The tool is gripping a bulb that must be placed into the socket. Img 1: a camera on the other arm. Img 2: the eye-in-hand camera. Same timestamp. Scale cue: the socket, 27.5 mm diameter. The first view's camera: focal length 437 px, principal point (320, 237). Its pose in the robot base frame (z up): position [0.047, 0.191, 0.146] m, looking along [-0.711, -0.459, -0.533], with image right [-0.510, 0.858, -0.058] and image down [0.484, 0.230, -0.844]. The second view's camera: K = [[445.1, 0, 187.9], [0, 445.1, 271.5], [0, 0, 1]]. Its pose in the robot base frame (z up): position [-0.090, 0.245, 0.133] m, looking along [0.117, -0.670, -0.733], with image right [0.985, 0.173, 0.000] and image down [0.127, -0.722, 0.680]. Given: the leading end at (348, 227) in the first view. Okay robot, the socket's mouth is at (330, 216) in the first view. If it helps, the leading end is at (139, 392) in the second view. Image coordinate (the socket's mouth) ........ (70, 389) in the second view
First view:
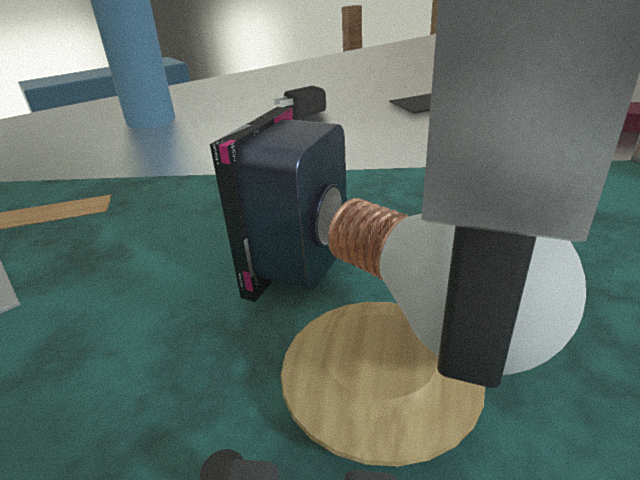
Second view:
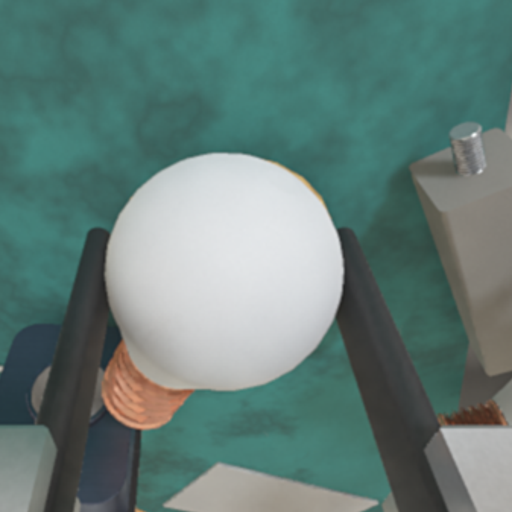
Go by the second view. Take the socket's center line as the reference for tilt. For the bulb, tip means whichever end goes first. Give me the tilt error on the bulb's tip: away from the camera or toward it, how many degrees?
Away from the camera, 5°

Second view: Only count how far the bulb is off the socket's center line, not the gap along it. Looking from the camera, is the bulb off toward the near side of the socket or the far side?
Near side

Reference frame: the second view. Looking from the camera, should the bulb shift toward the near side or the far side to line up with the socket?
Far side

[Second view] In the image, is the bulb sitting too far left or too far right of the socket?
Right

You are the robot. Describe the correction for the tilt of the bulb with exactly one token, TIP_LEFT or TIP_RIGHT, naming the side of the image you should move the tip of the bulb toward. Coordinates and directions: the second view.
TIP_RIGHT

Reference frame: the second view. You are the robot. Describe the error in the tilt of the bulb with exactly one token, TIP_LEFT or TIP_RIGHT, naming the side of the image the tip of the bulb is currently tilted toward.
TIP_LEFT
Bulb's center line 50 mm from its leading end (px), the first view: (462, 275)
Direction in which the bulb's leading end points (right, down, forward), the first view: [-0.71, -0.33, 0.62]
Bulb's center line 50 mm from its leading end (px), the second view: (206, 293)
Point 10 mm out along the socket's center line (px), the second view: (67, 374)
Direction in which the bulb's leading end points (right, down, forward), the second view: [-0.41, 0.66, 0.63]
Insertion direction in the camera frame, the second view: [-0.08, 0.73, 0.68]
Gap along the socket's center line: 20.0 mm
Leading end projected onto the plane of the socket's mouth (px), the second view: (139, 423)
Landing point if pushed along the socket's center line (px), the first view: (303, 219)

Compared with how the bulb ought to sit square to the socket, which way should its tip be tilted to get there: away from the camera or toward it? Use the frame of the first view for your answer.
Toward it

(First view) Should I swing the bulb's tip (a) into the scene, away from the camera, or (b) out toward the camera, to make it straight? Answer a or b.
b
